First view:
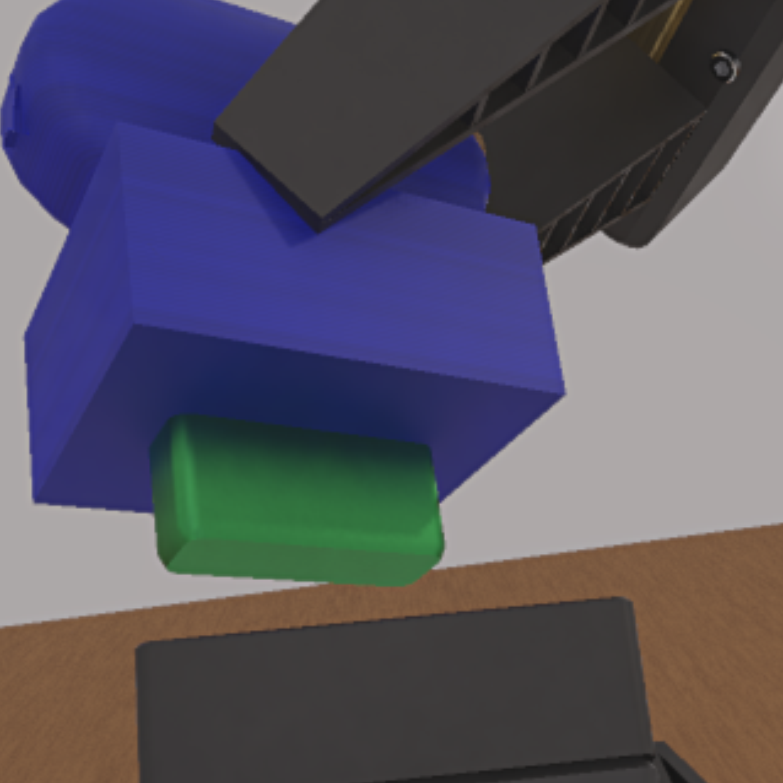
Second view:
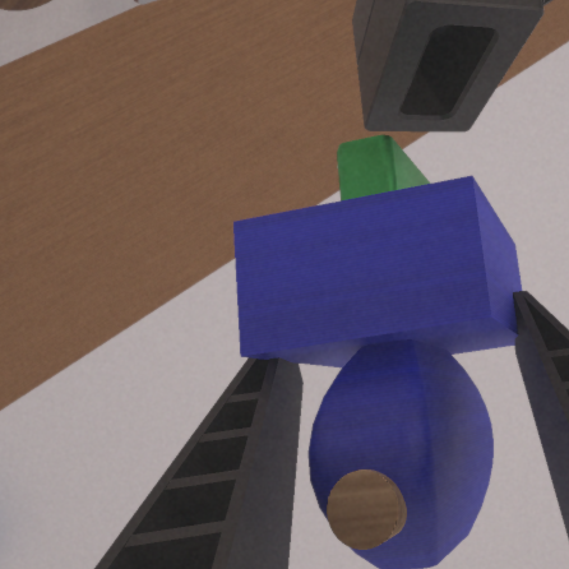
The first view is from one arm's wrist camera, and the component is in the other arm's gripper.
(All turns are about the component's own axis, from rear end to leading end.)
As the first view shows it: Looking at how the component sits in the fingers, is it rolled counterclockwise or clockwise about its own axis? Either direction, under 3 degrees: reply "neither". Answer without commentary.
Clockwise
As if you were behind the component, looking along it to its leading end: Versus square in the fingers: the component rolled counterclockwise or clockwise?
Counterclockwise
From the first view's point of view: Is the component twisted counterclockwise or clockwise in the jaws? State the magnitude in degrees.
Clockwise, 15 degrees
